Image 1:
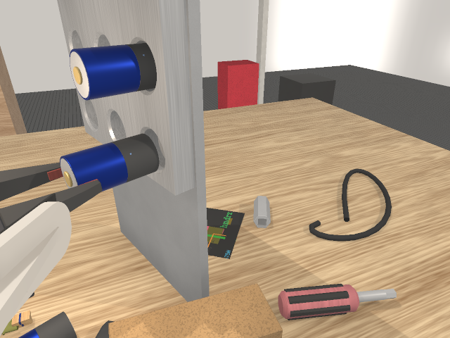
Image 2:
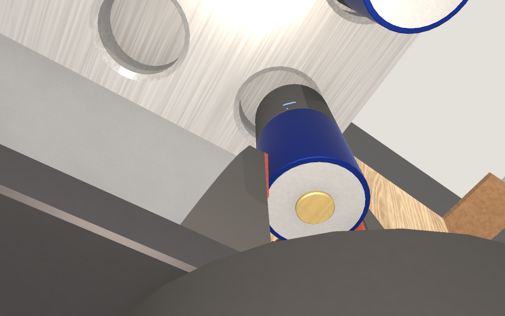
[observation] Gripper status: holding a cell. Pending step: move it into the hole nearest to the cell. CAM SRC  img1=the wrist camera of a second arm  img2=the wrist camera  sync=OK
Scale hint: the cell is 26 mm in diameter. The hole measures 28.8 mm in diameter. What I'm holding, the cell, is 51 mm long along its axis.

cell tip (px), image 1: (148, 152)
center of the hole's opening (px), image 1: (151, 150)
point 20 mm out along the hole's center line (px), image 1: (123, 159)
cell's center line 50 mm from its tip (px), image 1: (69, 178)
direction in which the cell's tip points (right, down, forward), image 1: [0.73, -0.32, 0.61]
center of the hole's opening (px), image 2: (278, 111)
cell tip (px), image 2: (292, 119)
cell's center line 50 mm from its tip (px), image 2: (314, 205)
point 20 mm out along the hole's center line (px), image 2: (281, 134)
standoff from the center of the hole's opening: 5 mm
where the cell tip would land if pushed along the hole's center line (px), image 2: (290, 114)
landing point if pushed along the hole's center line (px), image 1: (155, 150)

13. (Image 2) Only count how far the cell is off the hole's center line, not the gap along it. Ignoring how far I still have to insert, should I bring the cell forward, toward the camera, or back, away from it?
I should bring it forward.

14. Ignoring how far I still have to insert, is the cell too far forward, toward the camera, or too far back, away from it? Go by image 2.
It's too far back.

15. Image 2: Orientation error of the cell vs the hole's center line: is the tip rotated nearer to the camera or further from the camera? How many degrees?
nearer, 1 deg
